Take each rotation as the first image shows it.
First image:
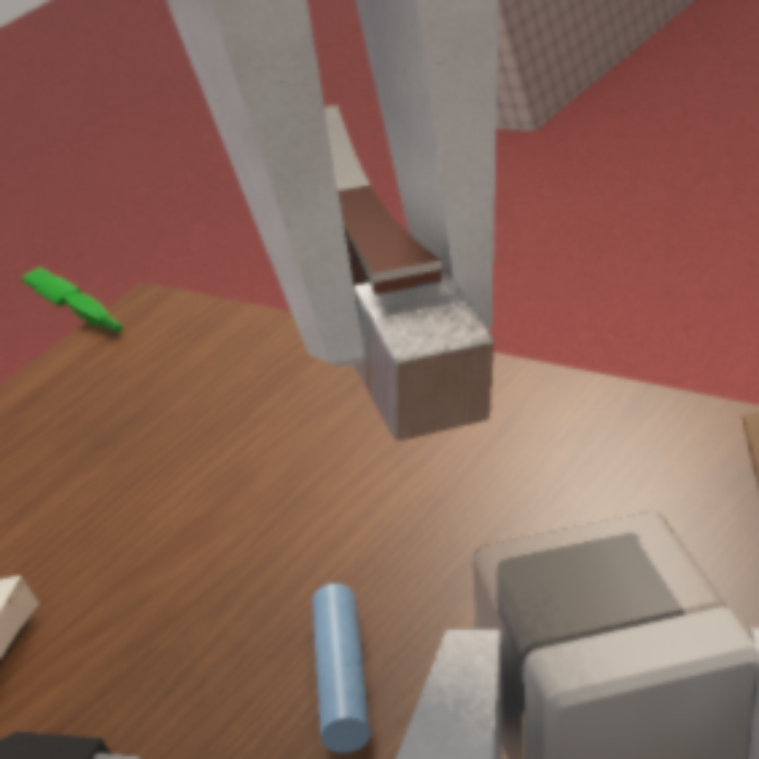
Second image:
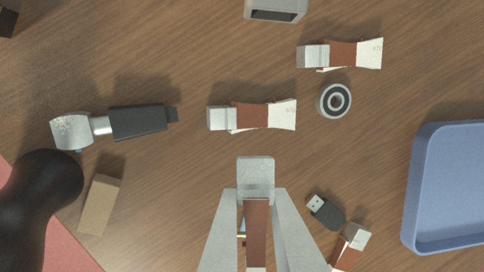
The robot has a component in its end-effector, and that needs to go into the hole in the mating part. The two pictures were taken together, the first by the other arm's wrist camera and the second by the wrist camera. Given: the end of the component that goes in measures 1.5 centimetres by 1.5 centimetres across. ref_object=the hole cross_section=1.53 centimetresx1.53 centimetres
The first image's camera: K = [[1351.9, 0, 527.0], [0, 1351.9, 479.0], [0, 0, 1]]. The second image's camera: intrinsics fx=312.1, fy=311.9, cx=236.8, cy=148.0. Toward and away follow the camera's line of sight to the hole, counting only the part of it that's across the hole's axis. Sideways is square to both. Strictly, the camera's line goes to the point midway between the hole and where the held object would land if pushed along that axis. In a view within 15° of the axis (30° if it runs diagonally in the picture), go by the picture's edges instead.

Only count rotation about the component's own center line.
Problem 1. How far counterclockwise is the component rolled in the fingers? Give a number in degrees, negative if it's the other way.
-1
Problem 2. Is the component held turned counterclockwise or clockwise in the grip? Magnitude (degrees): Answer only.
Clockwise, 1 deg
